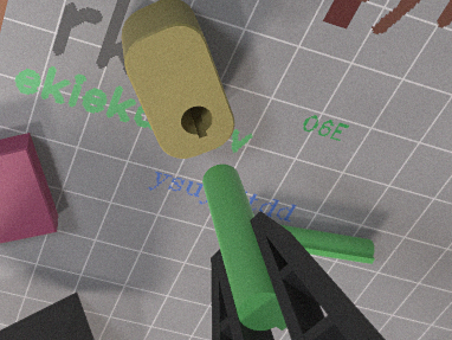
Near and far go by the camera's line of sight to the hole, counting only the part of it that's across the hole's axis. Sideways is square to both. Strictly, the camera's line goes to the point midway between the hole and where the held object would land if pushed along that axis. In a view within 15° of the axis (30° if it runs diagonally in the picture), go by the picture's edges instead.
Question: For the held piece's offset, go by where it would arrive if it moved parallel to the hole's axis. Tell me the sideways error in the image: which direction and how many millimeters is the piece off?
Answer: Right, 1 mm
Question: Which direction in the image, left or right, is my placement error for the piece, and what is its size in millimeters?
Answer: Right, 1 mm
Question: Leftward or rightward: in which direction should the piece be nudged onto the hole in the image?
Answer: Leftward
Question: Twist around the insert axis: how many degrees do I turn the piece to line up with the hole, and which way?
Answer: 29°, clockwise
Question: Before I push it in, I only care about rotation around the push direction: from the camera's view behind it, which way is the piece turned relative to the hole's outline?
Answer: Counterclockwise
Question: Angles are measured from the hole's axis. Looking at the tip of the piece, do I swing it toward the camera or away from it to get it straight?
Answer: Toward
